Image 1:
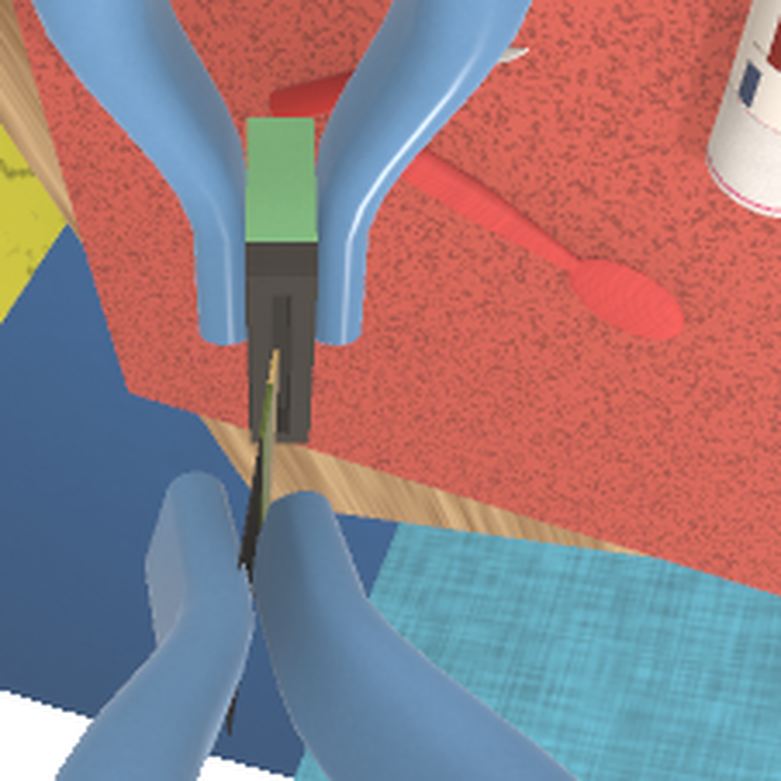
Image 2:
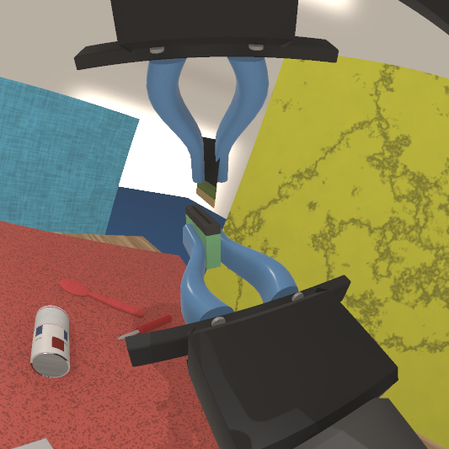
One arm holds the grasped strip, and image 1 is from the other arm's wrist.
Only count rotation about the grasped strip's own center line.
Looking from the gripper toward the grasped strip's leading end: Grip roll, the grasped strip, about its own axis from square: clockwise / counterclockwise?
counterclockwise
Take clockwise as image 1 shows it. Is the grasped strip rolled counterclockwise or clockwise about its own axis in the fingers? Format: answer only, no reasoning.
counterclockwise
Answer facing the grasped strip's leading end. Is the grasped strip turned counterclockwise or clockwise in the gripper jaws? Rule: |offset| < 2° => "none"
clockwise
